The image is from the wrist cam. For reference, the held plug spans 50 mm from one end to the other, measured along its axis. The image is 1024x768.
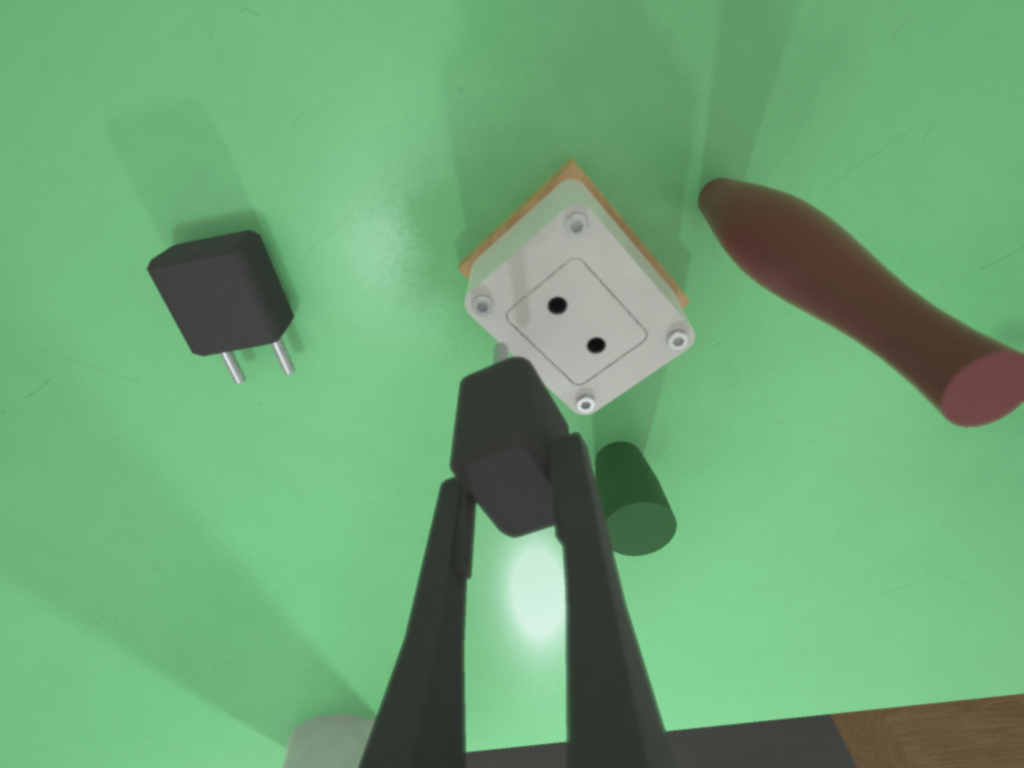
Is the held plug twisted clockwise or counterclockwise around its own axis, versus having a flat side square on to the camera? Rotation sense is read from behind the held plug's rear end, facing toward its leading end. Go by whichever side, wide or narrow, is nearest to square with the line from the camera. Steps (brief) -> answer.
Across its leading end, its midline runs from [509, 373] to [521, 368]
Square to the camera, that would run from [508, 371] to [522, 371]
So it's rolled about 26° counterclockwise
So: counterclockwise
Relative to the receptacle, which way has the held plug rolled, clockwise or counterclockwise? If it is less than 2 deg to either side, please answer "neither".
clockwise
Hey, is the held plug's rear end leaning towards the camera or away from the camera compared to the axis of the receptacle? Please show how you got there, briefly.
If it were straight, the held plug would be seen about 33° from end-on
It's seen about 36° from end-on
Its rear end leans 36 - 33 = 3° away from the camera, so its leading end points towards the camera
So: away
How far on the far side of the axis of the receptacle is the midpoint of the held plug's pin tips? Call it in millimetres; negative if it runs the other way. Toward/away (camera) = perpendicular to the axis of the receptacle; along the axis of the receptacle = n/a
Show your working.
Leading end at [515, 371], receptacle at [577, 326]
Gap along the axis ≈ 11.7 mm
Pushed straight in, it lands at [516, 351]
Its miss has a component of 21.6 px away from the camera
Scale that way ≈ 2.74 px/mm
Offset = 21.6 / 2.74 = 7.9 mm
So: 7.9
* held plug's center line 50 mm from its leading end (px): [516, 494]
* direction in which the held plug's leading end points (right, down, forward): [0.00, -0.60, 0.80]
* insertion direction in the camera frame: [0.02, -0.56, 0.83]
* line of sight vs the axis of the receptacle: 29 deg
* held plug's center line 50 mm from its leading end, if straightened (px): [511, 487]
